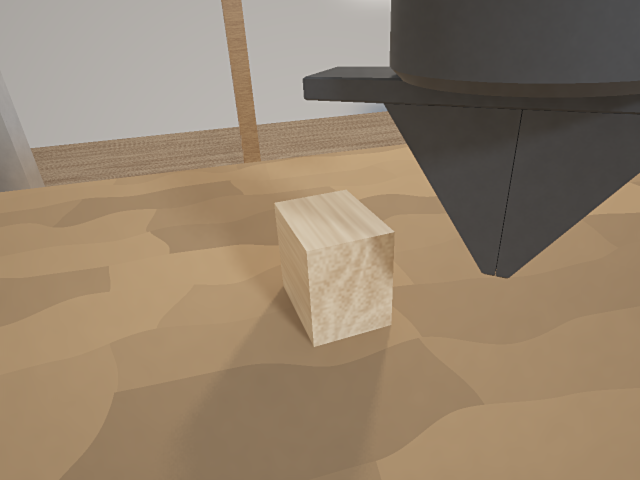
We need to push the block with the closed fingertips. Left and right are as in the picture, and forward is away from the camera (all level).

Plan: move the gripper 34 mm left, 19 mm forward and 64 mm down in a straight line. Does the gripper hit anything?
Yes
